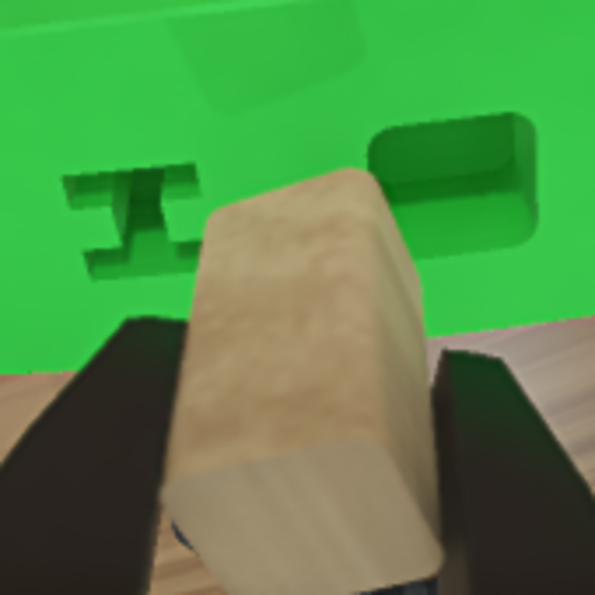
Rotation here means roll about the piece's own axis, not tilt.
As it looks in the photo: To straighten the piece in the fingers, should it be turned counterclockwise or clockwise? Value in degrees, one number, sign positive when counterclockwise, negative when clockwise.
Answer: -29
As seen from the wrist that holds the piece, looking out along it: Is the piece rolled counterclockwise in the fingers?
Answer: Yes
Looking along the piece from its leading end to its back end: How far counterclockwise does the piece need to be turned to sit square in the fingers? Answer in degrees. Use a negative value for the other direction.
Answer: 29
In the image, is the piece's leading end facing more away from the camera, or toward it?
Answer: Away
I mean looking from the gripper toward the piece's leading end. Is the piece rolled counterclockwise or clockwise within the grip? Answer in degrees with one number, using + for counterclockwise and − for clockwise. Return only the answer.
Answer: 29
